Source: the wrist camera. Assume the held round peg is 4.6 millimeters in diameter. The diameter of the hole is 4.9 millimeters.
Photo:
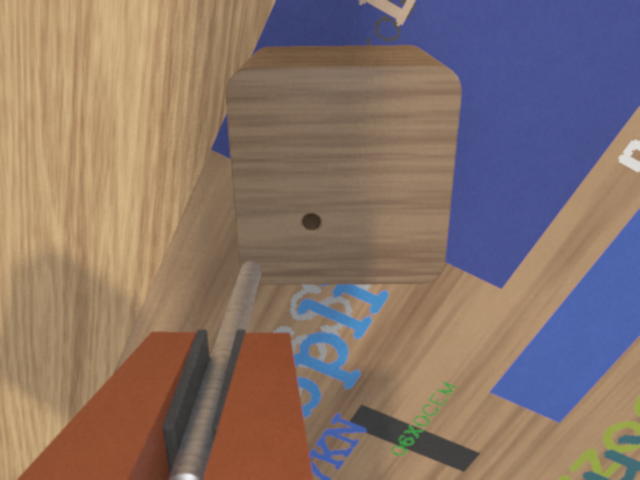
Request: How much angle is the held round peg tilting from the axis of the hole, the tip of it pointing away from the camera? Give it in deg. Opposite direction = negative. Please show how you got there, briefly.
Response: Tip at (251, 269)
50 mm back along its center line: (208, 413)
If it were straight, that would be at (208, 437)
The difference has a component of 22.5 px toward the camera
At about 5.42 px/mm, that's 22.5 / 5.42 = 4.2 mm
Its back end leans asin(4.2 / 50) = 5° that way, so its tip points away from the camera
Final answer: 5
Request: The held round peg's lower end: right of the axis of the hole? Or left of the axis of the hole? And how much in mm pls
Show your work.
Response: Tip at (251, 269), hole at (311, 222)
Gap along the axis ≈ 24.0 mm
Pushed straight in, it lands at (262, 226)
Its miss has a component of 47.6 px left
Scale that way ≈ 3.82 px/mm
Offset = 47.6 / 3.82 = 12.5 mm
Final answer: left, 12.5 mm
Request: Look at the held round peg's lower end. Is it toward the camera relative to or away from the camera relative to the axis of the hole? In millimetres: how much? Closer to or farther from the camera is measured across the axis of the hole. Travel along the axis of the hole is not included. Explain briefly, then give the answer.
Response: Tip at (251, 269), hole at (311, 222)
Gap along the axis ≈ 24.0 mm
Pushed straight in, it lands at (262, 226)
Its miss has a component of 11.2 px away from the camera
Scale that way ≈ 3.49 px/mm
Offset = 11.2 / 3.49 = 3.2 mm
Final answer: away, 3.2 mm
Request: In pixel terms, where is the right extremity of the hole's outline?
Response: (320, 224)
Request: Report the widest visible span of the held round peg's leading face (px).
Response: 15 px
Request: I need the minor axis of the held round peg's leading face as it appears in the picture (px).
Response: 13 px
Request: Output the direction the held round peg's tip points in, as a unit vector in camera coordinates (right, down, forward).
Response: [0.00, -0.35, 0.94]
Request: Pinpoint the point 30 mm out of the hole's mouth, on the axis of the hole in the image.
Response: (308, 278)
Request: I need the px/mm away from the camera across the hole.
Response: 3.5
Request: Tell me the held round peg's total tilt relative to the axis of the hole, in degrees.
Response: 5 degrees
